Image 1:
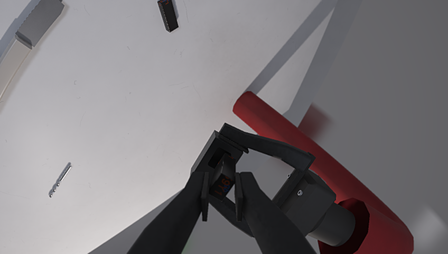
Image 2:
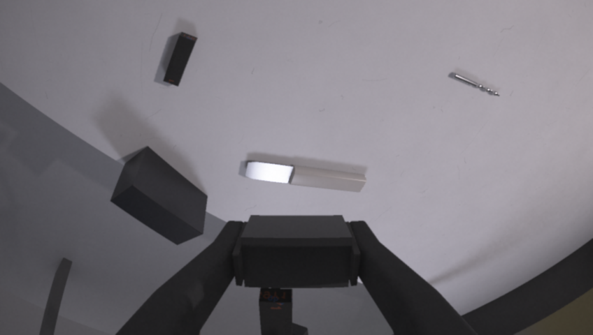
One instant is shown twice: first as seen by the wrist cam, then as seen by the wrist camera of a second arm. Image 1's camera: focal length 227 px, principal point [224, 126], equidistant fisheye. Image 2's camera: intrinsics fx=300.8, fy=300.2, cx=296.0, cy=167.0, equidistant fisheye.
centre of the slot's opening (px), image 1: [219, 159]
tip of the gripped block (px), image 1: [225, 163]
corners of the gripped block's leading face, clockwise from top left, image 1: [225, 152], [236, 159], [225, 175], [214, 168]
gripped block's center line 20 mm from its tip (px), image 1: [223, 172]
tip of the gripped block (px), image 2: [275, 294]
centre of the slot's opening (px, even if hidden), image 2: [281, 271]
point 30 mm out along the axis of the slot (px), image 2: [282, 324]
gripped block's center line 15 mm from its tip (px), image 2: [276, 317]
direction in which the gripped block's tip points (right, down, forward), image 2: [0.02, -0.95, -0.32]
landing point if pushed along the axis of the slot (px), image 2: [275, 275]
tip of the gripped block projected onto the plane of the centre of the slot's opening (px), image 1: [224, 158]

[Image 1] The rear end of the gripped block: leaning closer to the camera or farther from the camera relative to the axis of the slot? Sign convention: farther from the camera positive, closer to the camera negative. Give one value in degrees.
-7

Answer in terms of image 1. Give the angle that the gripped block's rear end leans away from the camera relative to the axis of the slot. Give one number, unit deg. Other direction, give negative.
-7

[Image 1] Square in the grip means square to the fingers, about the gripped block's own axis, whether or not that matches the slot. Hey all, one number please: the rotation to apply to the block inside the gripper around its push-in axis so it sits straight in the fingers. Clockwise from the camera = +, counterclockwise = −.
-32°

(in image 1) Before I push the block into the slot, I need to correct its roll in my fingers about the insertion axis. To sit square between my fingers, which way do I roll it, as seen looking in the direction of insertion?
Counterclockwise

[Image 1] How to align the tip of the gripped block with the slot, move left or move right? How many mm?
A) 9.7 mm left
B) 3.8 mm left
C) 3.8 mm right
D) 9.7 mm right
B

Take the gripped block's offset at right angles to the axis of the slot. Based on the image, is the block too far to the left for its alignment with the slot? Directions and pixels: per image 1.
No

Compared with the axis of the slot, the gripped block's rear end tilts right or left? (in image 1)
left

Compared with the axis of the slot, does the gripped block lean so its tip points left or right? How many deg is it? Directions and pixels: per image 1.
6° right
